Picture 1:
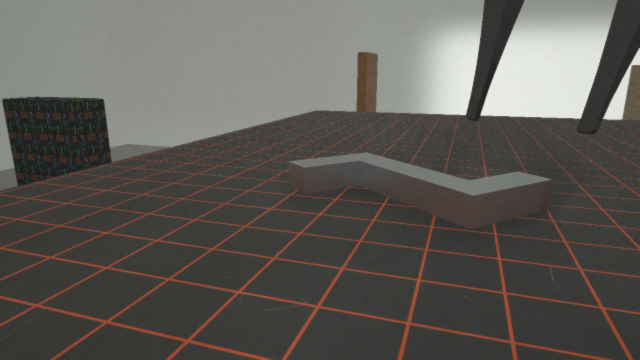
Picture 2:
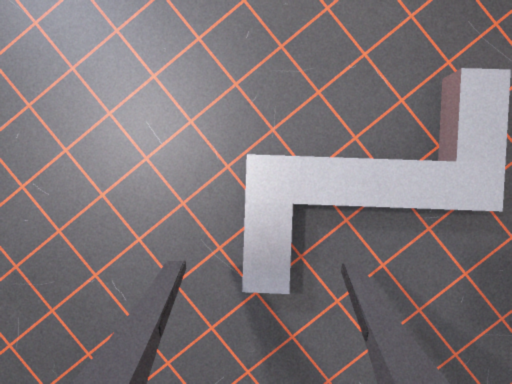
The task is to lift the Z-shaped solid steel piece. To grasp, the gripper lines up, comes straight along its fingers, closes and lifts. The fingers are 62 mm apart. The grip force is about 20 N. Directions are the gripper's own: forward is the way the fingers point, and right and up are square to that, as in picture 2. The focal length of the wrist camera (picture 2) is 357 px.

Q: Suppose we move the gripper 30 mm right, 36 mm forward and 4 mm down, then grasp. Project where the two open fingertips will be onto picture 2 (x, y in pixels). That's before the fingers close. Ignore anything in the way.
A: (261, 231) and (387, 233)

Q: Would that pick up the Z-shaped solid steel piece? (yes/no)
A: no

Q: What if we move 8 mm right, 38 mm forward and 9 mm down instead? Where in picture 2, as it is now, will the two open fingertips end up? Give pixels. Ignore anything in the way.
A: (218, 238) and (340, 240)
